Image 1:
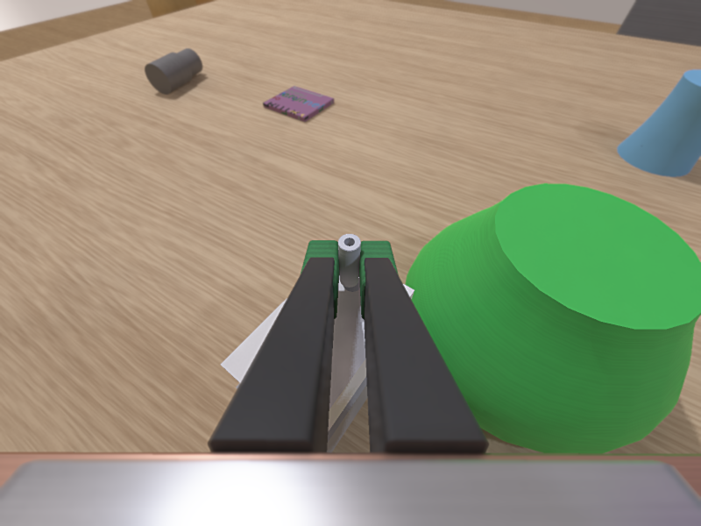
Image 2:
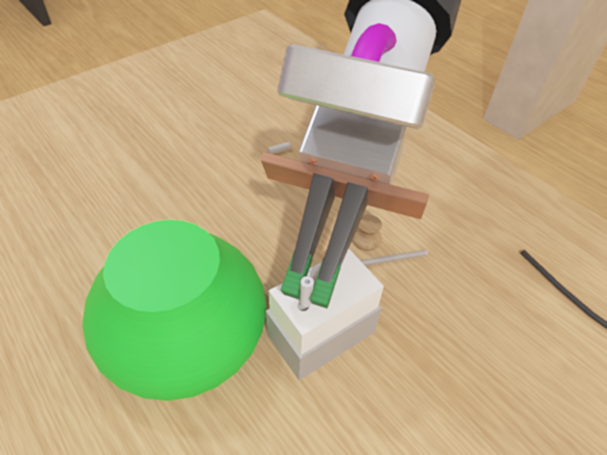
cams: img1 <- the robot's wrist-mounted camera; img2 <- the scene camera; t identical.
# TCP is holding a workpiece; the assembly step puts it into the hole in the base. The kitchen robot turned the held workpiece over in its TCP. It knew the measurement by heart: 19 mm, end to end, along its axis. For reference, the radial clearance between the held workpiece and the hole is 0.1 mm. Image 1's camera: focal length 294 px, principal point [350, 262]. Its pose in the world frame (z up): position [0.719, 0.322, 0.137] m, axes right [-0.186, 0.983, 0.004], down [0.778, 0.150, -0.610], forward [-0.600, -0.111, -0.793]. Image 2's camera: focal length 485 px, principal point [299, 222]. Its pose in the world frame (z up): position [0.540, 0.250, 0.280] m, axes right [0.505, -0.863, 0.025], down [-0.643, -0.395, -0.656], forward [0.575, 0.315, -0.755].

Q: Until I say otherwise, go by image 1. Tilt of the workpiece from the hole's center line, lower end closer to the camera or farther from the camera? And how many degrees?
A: 1° farther
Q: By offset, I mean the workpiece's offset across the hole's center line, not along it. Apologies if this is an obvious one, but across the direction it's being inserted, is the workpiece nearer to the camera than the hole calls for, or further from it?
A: nearer
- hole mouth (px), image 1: [352, 283]
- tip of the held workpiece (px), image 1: [349, 279]
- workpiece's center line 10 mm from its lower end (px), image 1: [349, 261]
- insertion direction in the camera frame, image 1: [0.00, 0.61, 0.79]
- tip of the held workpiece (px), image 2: [305, 301]
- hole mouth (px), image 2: [303, 306]
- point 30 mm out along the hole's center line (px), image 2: [305, 274]
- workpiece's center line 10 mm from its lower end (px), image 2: [306, 291]
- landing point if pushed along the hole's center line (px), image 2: [305, 305]
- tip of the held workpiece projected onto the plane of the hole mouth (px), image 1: [349, 285]
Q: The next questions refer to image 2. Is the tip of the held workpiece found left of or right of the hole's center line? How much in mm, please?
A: 1.2 mm right
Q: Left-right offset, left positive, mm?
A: -1.2 mm
